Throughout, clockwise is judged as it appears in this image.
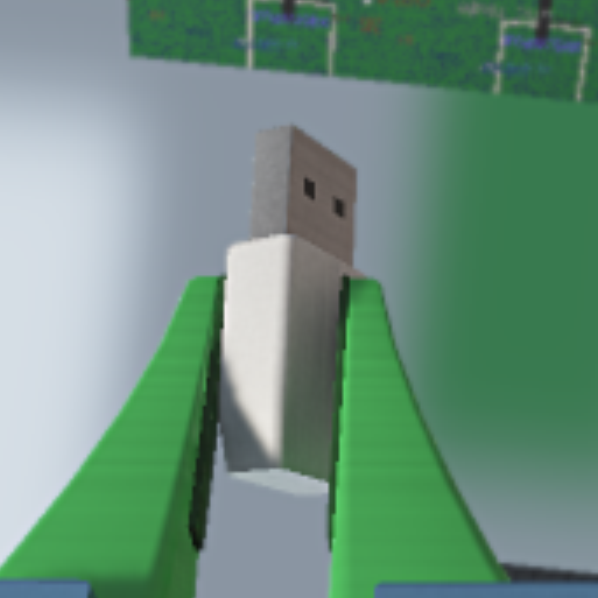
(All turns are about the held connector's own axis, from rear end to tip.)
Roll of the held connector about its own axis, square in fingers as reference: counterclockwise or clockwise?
counterclockwise
